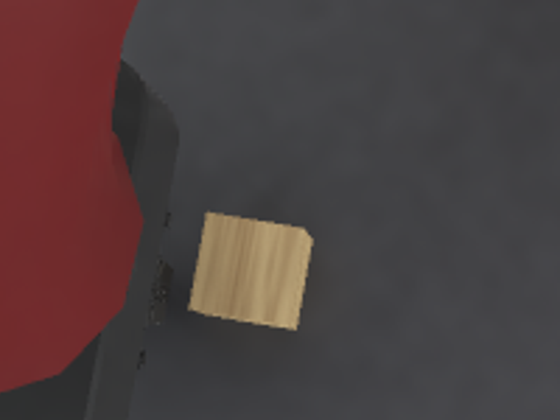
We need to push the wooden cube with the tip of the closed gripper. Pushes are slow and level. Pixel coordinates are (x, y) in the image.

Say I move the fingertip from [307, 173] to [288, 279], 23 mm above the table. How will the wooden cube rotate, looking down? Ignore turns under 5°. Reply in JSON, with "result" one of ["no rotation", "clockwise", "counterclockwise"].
{"result": "clockwise"}
